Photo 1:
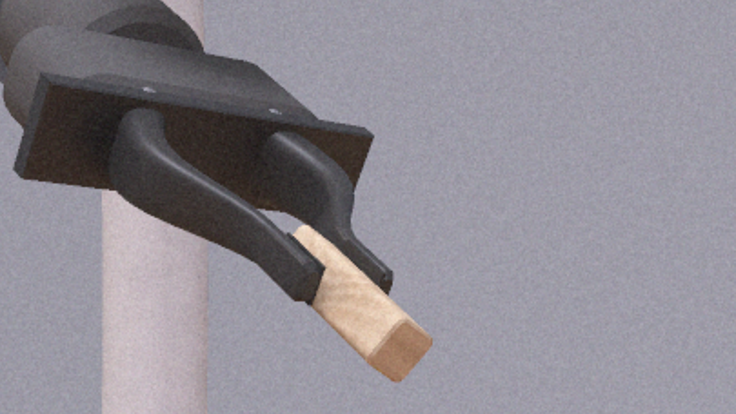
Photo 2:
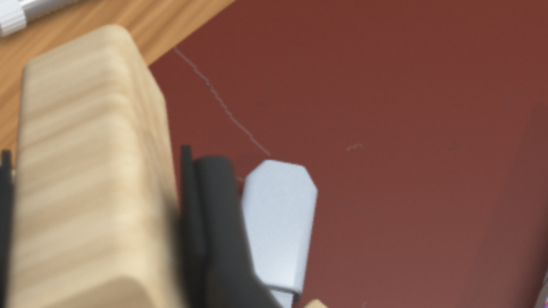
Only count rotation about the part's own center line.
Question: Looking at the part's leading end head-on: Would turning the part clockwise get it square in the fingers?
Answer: no

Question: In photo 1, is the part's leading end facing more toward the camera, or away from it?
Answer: toward
